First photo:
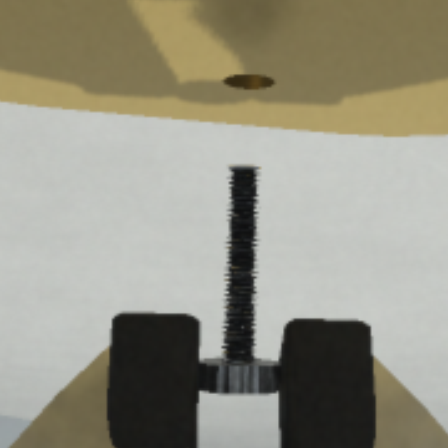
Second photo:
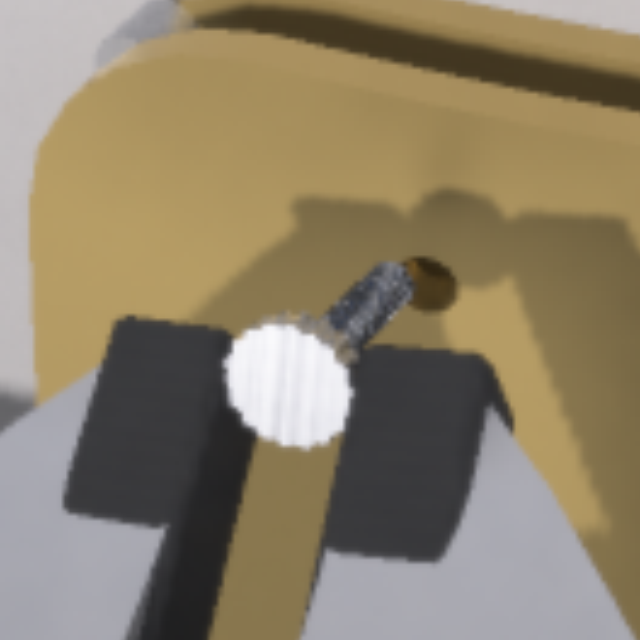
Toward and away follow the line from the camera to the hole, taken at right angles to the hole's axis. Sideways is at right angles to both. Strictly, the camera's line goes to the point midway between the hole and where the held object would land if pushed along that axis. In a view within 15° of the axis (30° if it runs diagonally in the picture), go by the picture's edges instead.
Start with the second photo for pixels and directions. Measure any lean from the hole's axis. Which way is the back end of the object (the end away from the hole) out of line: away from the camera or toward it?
Toward it

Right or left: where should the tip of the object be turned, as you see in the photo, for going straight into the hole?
left

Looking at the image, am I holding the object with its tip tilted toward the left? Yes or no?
No

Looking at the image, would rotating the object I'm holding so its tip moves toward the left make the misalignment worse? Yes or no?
No

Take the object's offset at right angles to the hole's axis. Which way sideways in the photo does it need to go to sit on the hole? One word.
right

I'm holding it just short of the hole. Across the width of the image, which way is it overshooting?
To the left.

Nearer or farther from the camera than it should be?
nearer
